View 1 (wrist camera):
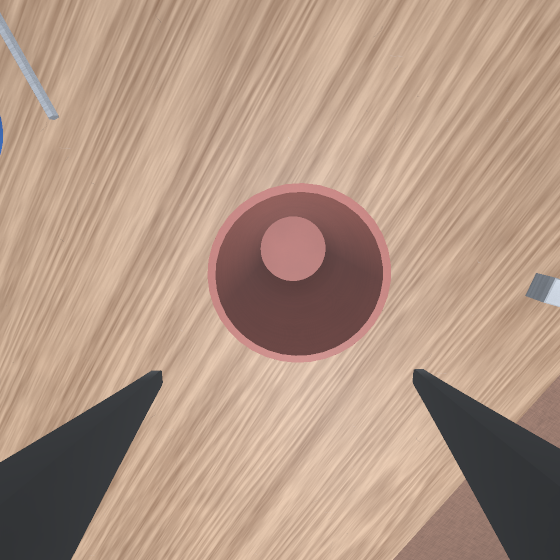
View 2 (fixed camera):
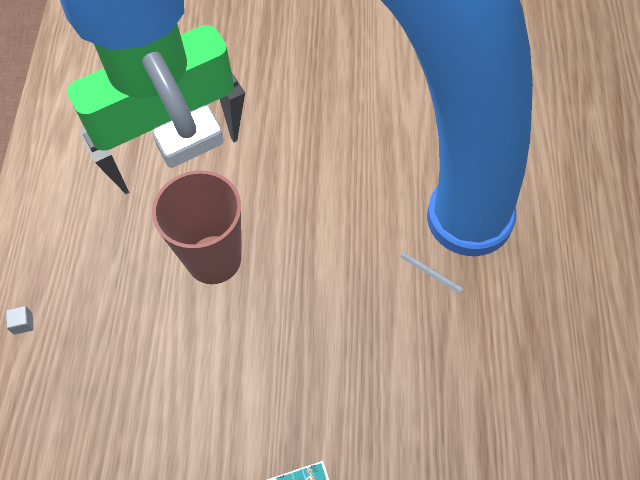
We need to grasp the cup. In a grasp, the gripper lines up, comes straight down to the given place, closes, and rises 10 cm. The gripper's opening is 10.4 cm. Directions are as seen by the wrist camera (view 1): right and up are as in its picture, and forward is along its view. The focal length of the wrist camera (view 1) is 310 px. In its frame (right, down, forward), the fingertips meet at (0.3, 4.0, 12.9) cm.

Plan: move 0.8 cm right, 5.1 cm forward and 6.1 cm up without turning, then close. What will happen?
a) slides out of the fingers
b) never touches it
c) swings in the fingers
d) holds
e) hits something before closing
d

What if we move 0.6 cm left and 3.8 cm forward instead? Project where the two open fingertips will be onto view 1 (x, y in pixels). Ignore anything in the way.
(177, 354) and (370, 353)

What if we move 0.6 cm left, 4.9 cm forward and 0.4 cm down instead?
(183, 357) and (365, 356)

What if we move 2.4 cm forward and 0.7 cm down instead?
(180, 375) and (392, 374)

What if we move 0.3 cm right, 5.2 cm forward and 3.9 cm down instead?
(201, 414) and (379, 414)
